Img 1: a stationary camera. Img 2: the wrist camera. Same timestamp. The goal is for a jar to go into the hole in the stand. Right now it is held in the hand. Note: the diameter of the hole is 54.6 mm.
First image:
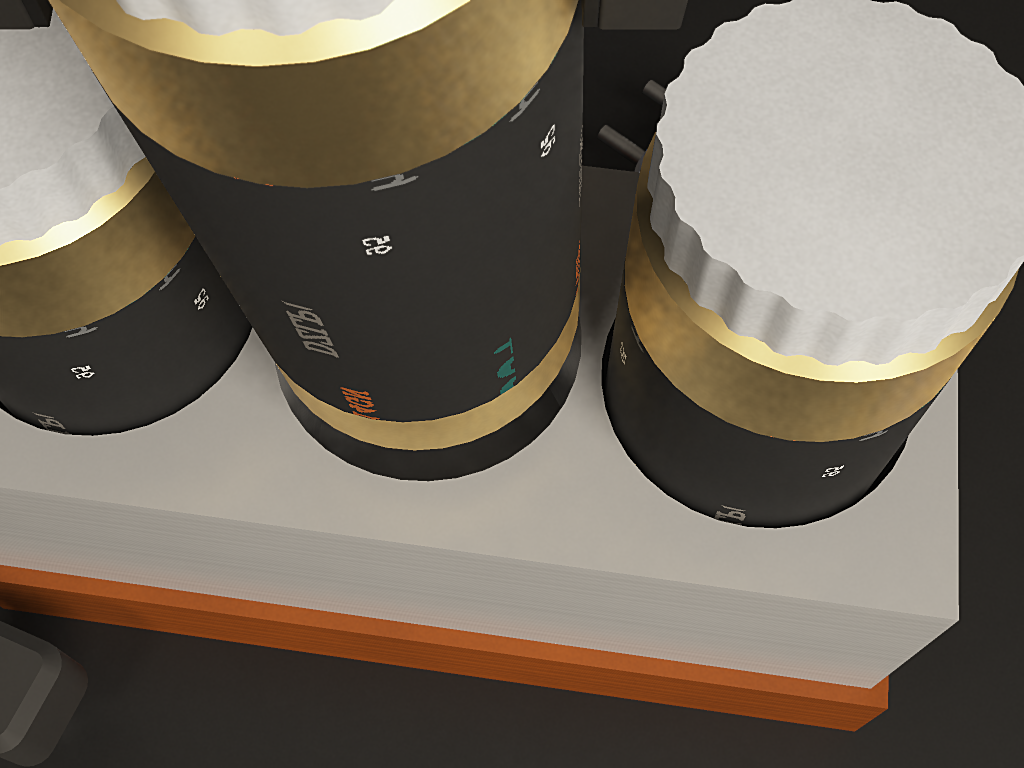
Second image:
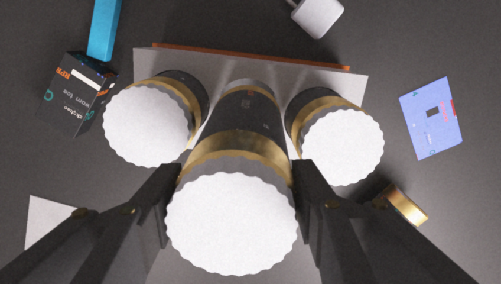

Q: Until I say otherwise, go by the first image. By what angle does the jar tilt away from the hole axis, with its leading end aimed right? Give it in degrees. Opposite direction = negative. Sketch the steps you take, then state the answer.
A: Leading end at (423, 304)
50 mm back along its center line: (381, 152)
If it were straight, that would be at (399, 123)
The difference has a component of 21.9 px left
At about 7.66 px/mm, that's 21.9 / 7.66 = 2.9 mm
Its tail end leans asin(2.9 / 50) = 3° that way, so its leading end points right
So: 3
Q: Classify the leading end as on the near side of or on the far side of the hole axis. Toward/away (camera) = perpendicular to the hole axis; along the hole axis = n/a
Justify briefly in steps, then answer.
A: The first image: leading end at (423, 304), hole at (428, 336)
The second image: leading end at (247, 117), hole at (247, 111)
Let g be the gap along the axis, d the offset away from the first image's camera, and s the offset to the right in the first image
s ≈ 0.0 mm
In the first image it looks 5.4 mm out along the axis: 0.46 g + 0.89 d = 5.4
In the second image it looks 4.2 mm out along the axis: 0.24 g - 0.95 d - 0.2 s = 4.2
Solving: g = 13.6 mm, d = -1.0 mm
So: near side
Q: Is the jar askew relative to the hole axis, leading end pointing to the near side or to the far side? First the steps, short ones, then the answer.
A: If it were straight, the jar would be seen about 29° from end-on
It's seen about 24° from end-on
Its tail end leans 29 - 24 = 5° to the near side, so its leading end points to the far side
So: far side
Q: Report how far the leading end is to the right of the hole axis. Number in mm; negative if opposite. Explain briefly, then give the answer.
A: Leading end at (423, 304), hole at (428, 336)
Gap along the axis ≈ 13.8 mm
Pushed straight in, it lands at (428, 341)
Its miss has a component of 0.2 px right
Scale that way ≈ 5.65 px/mm
Offset = 0.2 / 5.65 = 0.0 mm
So: 0.0
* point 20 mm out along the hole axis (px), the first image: (420, 281)
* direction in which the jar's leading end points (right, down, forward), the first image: [0.05, 0.34, 0.94]
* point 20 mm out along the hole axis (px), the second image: (246, 118)
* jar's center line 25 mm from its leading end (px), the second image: (245, 129)
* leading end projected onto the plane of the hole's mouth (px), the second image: (247, 112)
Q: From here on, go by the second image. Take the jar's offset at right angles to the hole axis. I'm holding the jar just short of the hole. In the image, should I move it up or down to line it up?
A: up
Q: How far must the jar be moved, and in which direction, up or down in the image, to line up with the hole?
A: 1.0 mm up
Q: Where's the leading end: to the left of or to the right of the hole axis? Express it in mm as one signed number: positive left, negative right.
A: -0.2
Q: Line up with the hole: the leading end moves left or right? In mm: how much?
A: 0.2 mm left
